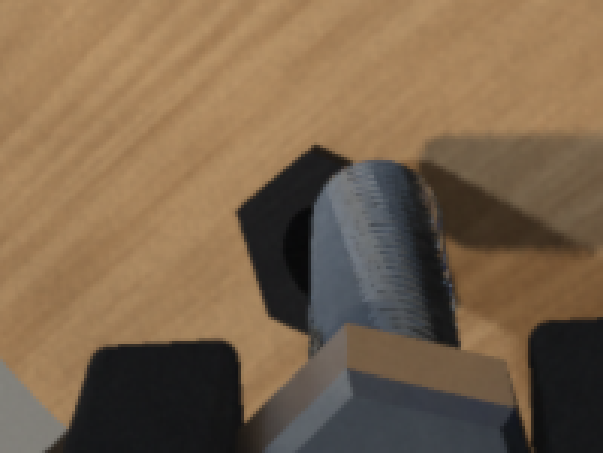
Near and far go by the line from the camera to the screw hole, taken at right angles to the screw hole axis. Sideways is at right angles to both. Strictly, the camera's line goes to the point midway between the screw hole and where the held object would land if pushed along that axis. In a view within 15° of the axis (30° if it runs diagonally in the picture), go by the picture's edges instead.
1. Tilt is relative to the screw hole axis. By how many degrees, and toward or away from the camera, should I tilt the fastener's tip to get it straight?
27 degrees, toward the camera.
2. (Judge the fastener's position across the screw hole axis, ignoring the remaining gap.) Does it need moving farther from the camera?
Yes.
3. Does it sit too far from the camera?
No.
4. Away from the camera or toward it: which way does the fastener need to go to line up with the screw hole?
away
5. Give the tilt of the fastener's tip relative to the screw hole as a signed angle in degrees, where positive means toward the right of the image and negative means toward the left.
-11°
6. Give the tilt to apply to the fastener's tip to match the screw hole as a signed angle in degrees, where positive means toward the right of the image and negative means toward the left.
+11°
